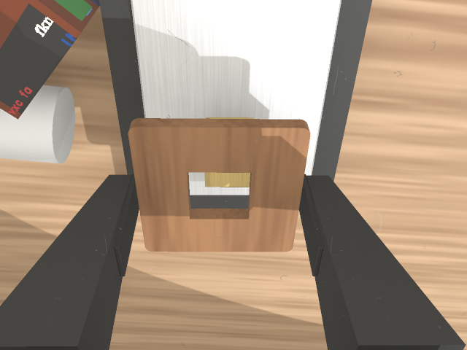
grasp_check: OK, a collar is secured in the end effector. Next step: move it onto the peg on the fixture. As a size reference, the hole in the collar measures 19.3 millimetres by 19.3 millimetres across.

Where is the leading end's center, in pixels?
(219, 186)
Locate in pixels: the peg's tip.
(230, 171)
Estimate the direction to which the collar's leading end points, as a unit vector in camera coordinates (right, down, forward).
[-0.01, -0.62, 0.79]
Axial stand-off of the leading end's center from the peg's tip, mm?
6.6 mm
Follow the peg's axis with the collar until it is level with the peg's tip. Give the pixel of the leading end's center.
(219, 173)
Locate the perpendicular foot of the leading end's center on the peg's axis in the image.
(230, 184)
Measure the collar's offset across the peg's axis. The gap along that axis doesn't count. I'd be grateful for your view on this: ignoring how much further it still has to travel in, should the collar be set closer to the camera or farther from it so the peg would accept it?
closer
